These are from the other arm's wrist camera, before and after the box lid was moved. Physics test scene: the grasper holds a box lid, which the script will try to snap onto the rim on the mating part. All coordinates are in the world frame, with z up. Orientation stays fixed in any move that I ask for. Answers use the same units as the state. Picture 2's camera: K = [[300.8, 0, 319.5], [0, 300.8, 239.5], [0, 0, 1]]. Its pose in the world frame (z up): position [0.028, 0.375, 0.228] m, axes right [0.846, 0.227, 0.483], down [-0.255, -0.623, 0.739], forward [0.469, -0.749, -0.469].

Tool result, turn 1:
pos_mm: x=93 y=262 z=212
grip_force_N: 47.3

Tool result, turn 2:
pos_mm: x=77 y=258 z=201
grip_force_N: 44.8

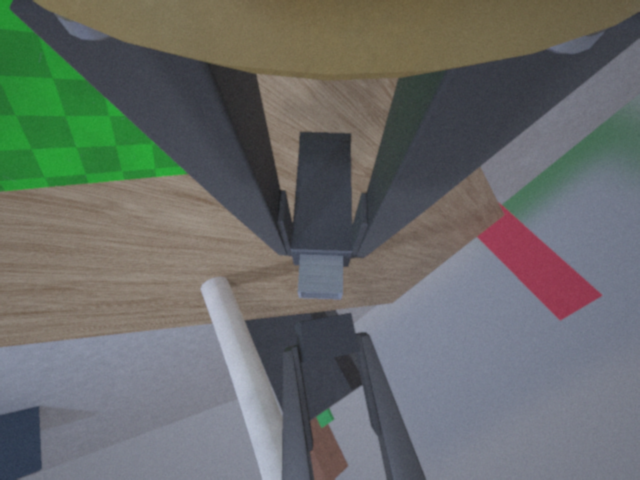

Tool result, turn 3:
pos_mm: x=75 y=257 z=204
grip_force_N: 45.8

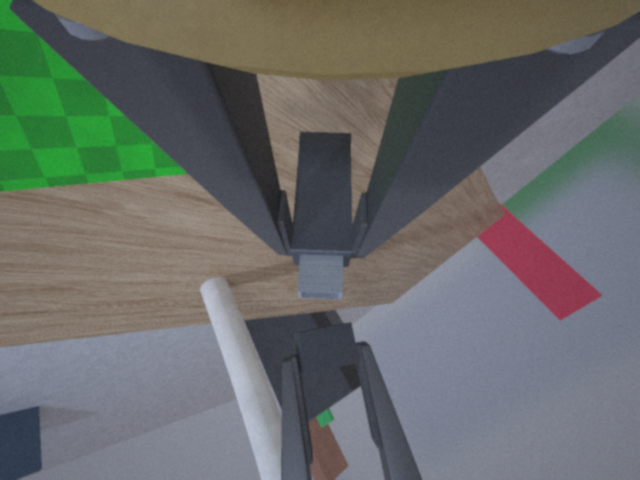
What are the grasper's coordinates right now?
x=75 y=257 z=204

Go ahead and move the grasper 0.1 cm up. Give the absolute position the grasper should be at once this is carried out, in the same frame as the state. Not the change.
x=75 y=257 z=205

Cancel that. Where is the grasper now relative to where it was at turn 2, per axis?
x=-2 y=-1 z=3
